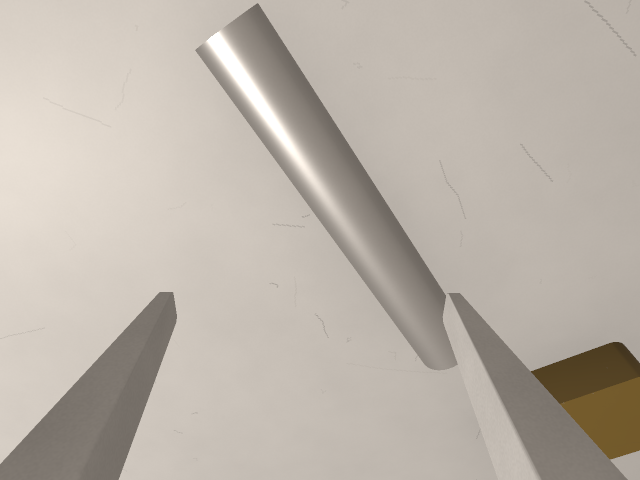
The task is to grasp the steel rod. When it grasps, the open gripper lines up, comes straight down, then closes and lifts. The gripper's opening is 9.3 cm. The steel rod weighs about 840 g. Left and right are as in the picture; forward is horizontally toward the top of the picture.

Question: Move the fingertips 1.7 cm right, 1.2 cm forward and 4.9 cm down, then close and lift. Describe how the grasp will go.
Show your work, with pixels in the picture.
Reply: Open fingertips: (239, 211) and (459, 212)
Their height above the table: 1.7 cm
Way in: clear.
The fingers overlap it by 1.1 cm from their tips.
They meet a corner or a slope.
That's too steep for friction to hold.
Answer: It slips out of the fingers as they lift.

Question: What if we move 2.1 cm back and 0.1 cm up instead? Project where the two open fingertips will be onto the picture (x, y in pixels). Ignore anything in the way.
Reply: (183, 352) and (439, 352)

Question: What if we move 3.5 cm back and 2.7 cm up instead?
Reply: (169, 439) and (451, 439)

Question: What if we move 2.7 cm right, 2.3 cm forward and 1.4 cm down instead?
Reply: (252, 226) and (518, 227)

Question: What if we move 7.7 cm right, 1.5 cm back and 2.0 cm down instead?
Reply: (388, 304) and (619, 304)

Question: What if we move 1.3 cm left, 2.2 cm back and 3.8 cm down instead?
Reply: (174, 293) and (387, 294)

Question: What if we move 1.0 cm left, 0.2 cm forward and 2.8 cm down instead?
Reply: (166, 258) and (401, 259)

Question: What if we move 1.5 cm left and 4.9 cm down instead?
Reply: (169, 237) and (384, 238)

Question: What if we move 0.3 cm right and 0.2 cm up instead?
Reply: (181, 308) and (453, 308)
